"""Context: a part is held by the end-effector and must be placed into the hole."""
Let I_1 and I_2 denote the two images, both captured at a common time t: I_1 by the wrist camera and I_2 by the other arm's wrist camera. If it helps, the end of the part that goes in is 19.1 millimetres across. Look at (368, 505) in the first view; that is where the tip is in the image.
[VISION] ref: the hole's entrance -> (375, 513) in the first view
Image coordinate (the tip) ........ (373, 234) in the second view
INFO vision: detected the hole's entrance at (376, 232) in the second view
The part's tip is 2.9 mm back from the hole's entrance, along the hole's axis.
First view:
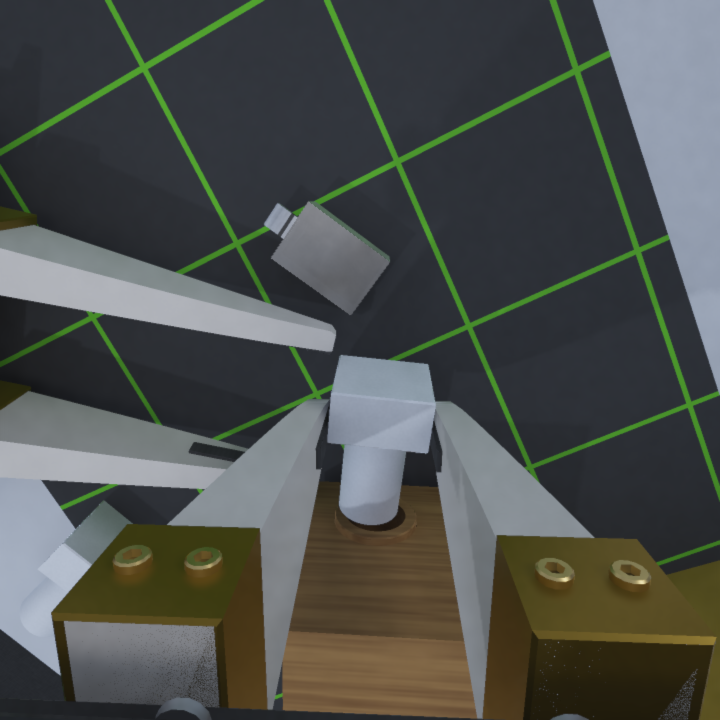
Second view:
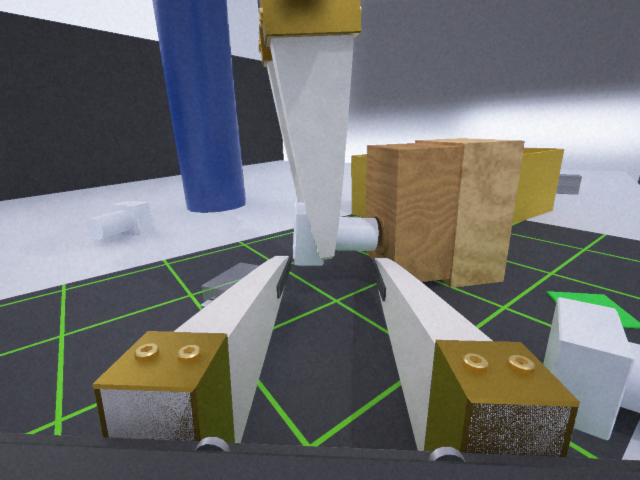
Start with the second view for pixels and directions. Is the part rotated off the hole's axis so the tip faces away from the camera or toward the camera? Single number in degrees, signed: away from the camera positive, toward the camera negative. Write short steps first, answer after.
If it were straight, the part would be seen about 72° from end-on
It's seen about 74° from end-on
Its back end leans 74 - 72 = 2° away from the camera, so its tip points toward the camera
Answer: -2
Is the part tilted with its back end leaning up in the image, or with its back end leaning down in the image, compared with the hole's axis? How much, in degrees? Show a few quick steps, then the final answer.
Tip at (373, 234)
30 mm back along its center line: (322, 233)
If it were straight, that would be at (322, 239)
The difference has a component of 6.2 px up in the image
At about 1.77 px/mm, that's 6.2 / 1.77 = 3.5 mm
Its back end leans asin(3.5 / 30) = 7° that way, so its tip points down in the image
Answer: up, 7°
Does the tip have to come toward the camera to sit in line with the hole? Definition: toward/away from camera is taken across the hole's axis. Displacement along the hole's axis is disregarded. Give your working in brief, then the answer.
The second view: tip at (373, 234), hole at (376, 232)
The first view: tip at (368, 505), hole at (375, 513)
Let g be the gap along the axis, d the offset away from the second view's camera, and s the offset downward in the second view
s ≈ 1.0 mm
In the second view it looks 2.1 mm out along the axis: 0.95 g + 0.31 d = 2.1
In the first view it looks -2.5 mm across the axis (right is positive): 0.94 d - 0.34 s = -2.5
Solving: g = 3.0 mm, d = -2.3 mm
Answer: no
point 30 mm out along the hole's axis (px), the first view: (379, 428)
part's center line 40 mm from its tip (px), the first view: (381, 394)
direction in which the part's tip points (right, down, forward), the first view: [-0.09, 0.92, 0.38]
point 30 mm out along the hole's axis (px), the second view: (326, 237)
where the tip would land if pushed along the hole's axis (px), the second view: (378, 234)
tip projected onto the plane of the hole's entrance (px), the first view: (368, 513)
